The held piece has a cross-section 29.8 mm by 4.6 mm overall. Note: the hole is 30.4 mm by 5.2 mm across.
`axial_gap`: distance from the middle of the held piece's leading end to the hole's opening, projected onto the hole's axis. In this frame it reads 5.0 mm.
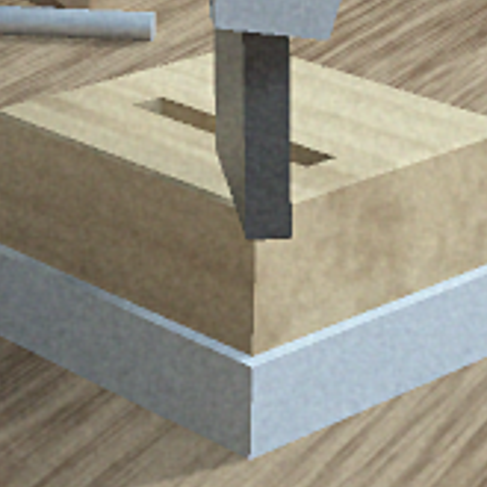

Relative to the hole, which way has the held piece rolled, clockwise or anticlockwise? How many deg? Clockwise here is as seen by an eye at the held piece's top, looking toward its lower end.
clockwise, 39°
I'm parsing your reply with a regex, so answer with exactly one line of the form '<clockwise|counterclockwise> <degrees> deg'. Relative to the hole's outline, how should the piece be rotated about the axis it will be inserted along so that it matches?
counterclockwise 39 deg
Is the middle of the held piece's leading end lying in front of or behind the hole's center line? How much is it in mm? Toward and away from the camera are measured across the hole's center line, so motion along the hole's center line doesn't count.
in front, 34.8 mm
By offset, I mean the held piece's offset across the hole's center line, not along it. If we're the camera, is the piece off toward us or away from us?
toward us
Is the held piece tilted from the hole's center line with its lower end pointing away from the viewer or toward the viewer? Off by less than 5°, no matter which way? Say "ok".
ok
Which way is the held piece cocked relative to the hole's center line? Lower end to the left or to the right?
right
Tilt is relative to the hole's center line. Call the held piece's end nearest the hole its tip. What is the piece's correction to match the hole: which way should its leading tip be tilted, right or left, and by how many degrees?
Left, 2 degrees
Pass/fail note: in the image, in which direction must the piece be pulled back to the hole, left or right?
Left
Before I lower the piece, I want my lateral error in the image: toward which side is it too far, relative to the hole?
The right.
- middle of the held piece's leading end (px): [251, 192]
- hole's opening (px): [230, 130]
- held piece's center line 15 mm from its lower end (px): [249, 57]
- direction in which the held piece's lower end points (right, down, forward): [0.03, 0.96, 0.26]
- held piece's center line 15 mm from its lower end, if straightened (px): [255, 59]
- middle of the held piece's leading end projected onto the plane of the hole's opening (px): [250, 236]
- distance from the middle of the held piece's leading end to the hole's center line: 34.9 mm
